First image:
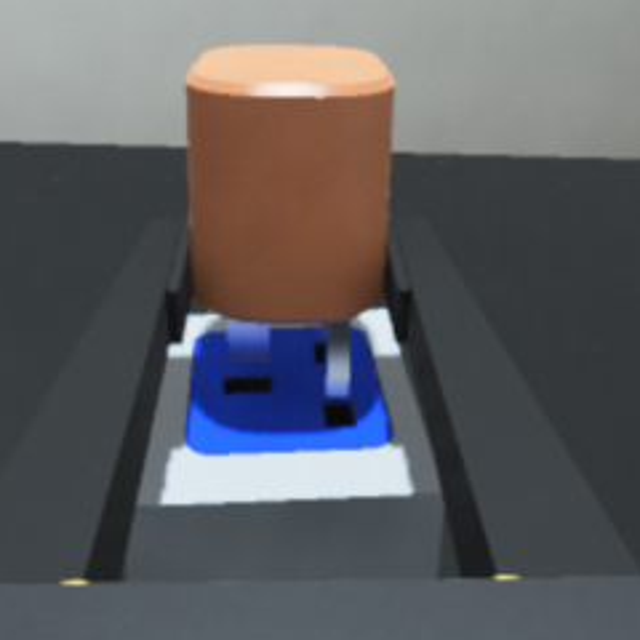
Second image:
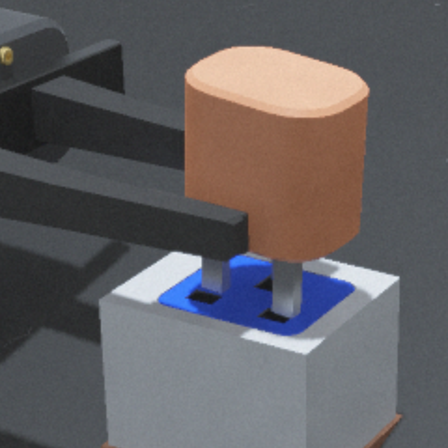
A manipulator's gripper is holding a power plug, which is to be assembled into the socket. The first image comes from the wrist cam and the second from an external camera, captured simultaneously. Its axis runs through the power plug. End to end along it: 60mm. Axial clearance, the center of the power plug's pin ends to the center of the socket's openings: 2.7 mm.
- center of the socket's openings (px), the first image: [285, 383]
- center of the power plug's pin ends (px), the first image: [286, 360]
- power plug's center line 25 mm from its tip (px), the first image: [287, 245]
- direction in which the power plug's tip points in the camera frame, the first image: [-0.01, 0.93, 0.37]
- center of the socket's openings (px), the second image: [257, 293]
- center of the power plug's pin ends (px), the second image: [270, 287]
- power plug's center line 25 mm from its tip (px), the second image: [273, 203]
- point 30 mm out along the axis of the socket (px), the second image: [256, 189]
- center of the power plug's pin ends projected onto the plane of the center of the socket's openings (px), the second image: [270, 297]
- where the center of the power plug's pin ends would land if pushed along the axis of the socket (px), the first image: [286, 371]
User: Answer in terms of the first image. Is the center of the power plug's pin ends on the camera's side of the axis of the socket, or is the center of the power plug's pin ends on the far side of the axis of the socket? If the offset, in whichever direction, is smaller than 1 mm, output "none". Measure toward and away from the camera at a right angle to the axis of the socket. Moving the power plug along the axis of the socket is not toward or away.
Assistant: far side
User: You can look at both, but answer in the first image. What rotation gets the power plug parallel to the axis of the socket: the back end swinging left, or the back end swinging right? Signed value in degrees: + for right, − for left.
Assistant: -1.0
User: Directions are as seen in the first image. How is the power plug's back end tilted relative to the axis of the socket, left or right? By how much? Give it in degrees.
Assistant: 1.0 deg right
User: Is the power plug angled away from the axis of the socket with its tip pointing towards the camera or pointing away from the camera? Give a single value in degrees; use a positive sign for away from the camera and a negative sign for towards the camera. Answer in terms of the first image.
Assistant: -3.4
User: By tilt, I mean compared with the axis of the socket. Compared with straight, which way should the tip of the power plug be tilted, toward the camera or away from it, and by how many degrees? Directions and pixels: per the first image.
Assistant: Away from the camera, 3.4°
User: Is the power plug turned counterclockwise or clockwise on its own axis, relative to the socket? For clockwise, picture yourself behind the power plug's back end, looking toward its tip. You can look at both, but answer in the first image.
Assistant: clockwise
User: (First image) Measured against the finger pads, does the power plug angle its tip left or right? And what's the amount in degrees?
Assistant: 1.2 deg left
